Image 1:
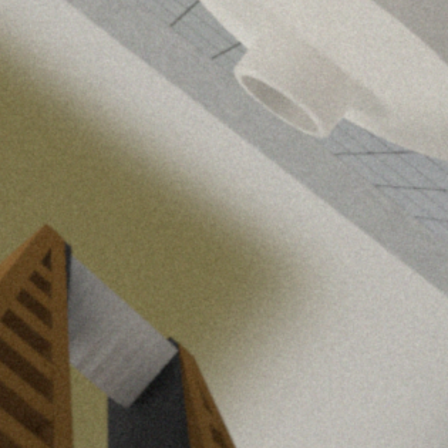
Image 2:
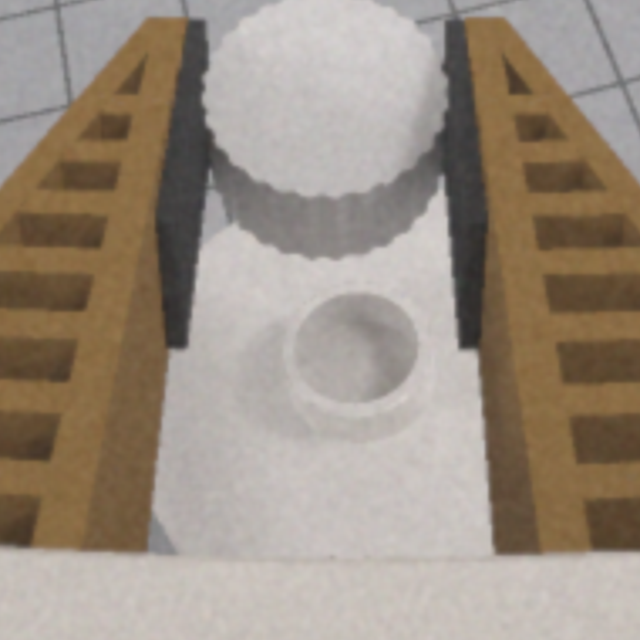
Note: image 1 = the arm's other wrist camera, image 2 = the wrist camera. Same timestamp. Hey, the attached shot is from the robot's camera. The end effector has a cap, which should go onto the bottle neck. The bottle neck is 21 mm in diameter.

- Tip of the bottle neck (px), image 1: (279,104)
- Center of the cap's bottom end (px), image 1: (122,300)
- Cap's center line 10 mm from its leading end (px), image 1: (86,342)
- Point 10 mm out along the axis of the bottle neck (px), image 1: (246,147)
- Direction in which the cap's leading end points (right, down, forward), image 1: [0.66, -0.74, 0.09]
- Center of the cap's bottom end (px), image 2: (326,158)
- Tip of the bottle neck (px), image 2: (355,347)
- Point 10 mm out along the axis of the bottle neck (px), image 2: (349,314)
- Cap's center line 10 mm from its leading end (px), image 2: (325,109)
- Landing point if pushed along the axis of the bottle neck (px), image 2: (361,337)
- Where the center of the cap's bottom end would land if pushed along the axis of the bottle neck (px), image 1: (272,100)
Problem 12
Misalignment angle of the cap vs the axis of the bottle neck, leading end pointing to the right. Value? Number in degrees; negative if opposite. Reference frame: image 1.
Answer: +4
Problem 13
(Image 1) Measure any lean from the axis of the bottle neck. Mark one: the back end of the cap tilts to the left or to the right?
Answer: left
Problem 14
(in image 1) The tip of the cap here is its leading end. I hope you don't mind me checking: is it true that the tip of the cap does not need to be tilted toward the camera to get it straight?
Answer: No
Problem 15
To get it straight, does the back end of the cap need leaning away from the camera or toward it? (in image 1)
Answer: Away from the camera
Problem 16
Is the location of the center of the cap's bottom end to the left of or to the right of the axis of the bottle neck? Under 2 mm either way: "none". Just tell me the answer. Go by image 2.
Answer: none
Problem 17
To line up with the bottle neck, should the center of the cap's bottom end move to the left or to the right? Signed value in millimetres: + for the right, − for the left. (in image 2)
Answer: -1.0
